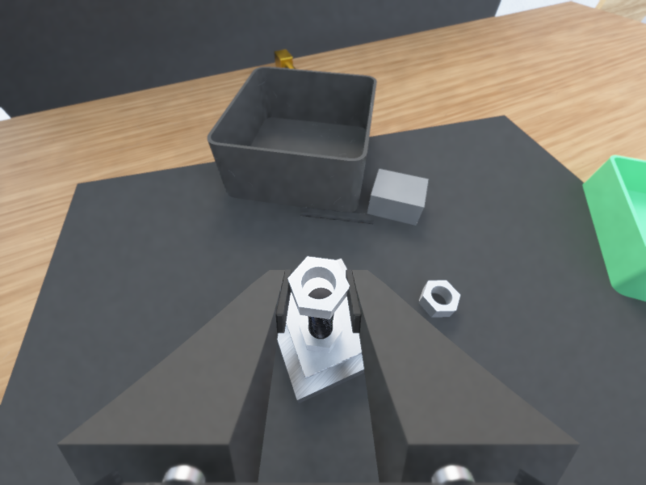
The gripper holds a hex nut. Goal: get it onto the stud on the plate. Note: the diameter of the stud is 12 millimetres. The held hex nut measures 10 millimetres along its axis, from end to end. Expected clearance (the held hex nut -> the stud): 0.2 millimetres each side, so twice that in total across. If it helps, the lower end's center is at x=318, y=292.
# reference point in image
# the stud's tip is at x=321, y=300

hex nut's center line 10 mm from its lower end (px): x=318, y=282
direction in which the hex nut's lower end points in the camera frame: [-0.02, 0.52, 0.85]
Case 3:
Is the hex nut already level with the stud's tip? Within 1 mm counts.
no
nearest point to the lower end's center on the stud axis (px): x=321, y=292
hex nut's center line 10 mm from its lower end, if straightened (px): x=318, y=280
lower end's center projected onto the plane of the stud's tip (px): x=318, y=300
